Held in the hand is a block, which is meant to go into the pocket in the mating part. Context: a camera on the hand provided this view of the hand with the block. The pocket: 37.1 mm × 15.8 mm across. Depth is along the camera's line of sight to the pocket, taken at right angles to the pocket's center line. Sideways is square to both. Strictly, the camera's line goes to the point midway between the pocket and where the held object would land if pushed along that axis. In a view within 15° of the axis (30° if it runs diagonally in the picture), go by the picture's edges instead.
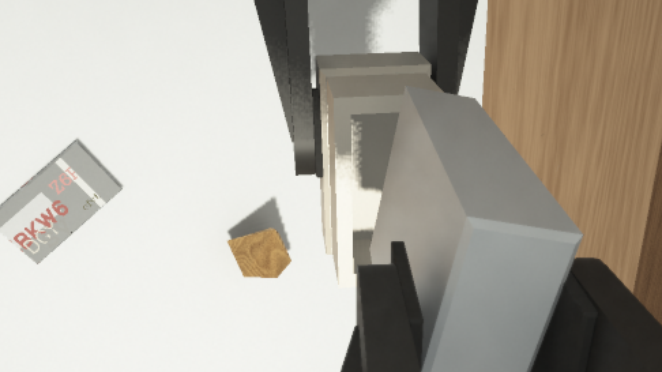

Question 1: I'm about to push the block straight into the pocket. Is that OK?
No. Swing the block's tail end 3° to the right, pivoting on its leading end. Roll it 11° anticlockwise, as seen from its tail end. Move the block 8 mm to the left and 4 mm further from the camera. Then slide it straight in.
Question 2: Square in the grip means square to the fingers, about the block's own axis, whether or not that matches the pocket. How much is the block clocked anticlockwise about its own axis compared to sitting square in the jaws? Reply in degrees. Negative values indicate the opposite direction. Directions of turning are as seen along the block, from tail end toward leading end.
-11
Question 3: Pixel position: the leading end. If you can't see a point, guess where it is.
(418, 176)
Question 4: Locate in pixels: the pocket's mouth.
(387, 197)
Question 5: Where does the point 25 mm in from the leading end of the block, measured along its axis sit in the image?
(436, 225)
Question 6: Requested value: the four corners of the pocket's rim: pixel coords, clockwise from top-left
(350, 114), (426, 111), (420, 269), (353, 273)
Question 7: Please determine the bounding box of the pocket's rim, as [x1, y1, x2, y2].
[350, 111, 426, 273]
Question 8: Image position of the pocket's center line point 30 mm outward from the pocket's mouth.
(412, 257)
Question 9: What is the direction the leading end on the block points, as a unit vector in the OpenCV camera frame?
[-0.03, -0.51, 0.86]
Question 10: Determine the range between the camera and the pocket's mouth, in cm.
15.3 cm
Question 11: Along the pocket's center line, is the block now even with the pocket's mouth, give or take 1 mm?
no
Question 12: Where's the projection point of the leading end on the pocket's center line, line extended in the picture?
(392, 208)
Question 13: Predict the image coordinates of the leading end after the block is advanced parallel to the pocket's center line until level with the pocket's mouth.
(413, 165)
